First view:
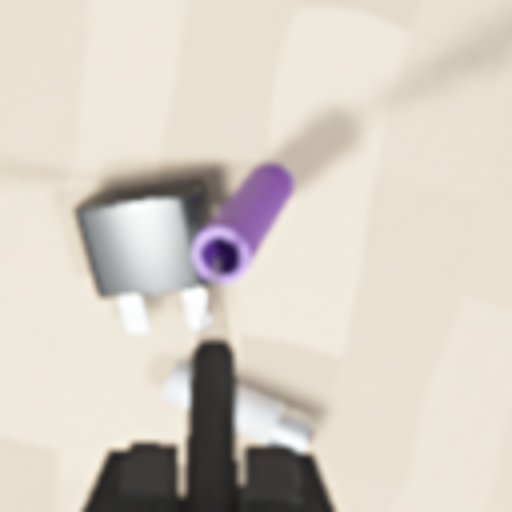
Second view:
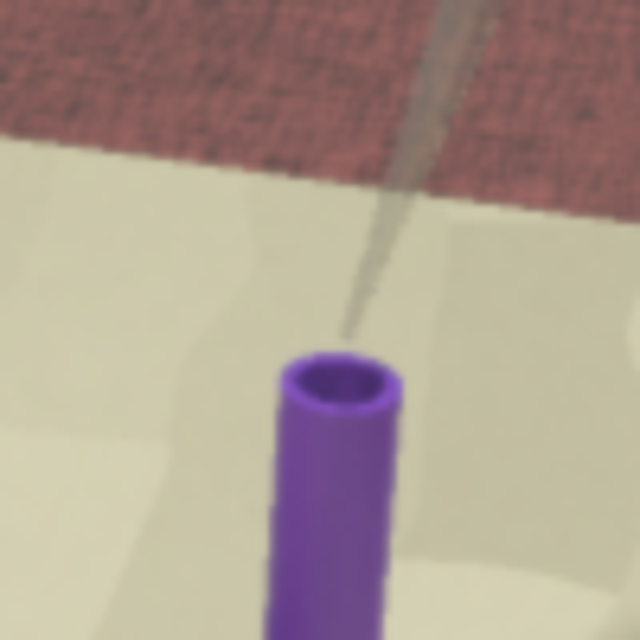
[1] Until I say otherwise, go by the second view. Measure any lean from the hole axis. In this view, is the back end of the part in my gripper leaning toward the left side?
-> No
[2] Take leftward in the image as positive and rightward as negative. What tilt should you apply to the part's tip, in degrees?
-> -15°
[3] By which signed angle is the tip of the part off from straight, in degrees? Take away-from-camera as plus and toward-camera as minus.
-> -3°
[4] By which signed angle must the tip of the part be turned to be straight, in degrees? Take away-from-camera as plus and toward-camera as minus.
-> +3°
